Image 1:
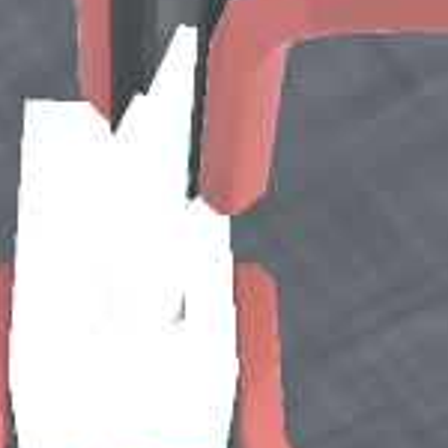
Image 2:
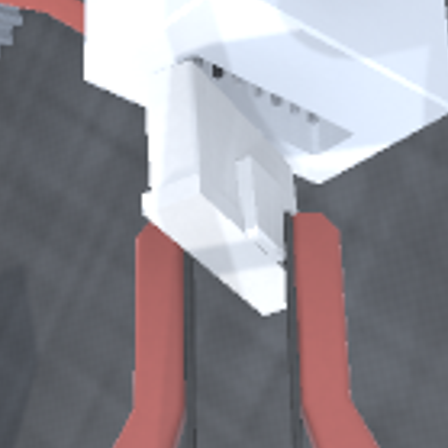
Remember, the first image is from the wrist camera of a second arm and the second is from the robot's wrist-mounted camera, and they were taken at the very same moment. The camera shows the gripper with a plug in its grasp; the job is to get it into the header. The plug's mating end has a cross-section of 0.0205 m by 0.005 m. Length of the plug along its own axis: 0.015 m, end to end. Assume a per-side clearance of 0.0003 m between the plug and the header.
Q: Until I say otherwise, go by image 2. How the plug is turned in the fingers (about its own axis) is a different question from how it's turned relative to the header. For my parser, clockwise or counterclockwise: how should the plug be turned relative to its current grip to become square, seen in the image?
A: clockwise

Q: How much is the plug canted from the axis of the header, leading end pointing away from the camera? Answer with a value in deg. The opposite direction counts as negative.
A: 3.9

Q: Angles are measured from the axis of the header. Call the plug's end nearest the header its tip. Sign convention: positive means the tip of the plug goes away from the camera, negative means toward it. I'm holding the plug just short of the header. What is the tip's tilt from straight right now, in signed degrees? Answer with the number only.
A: 3.9

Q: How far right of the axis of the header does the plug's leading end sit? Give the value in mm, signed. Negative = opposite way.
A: -3.5

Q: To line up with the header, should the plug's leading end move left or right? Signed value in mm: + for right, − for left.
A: 3.5

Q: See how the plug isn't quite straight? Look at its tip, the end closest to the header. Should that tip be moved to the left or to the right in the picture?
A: Right

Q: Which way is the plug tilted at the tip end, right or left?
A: Left

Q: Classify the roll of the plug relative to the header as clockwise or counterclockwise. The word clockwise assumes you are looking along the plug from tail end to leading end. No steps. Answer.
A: Clockwise
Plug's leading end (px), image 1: [177, 237]
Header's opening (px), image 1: [152, 223]
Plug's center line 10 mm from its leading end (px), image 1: [171, 167]
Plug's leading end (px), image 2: [221, 123]
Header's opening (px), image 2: [258, 108]
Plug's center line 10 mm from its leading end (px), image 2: [230, 212]
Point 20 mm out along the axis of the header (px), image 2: [266, 298]
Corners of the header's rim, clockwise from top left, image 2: [153, 80], [192, 53], [355, 134], [316, 156]
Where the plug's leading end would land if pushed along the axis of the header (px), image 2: [221, 108]
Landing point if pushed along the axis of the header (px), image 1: [177, 248]
